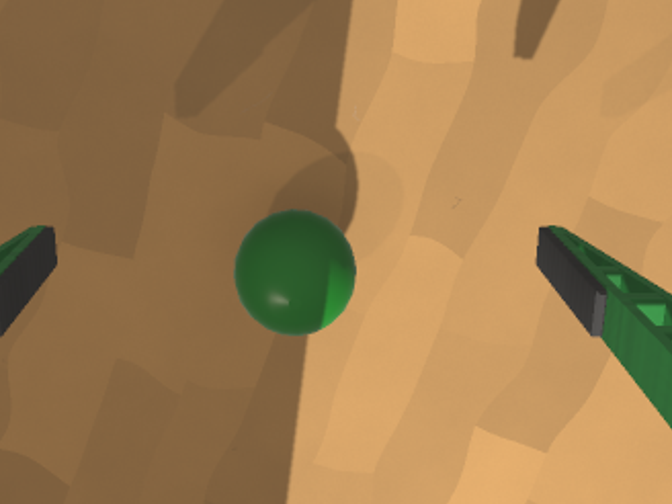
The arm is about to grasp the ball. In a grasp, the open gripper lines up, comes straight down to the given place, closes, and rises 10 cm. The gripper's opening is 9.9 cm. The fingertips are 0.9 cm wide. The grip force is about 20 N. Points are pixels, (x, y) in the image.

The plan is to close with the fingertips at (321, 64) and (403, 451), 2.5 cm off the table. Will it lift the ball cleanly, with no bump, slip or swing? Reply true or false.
false
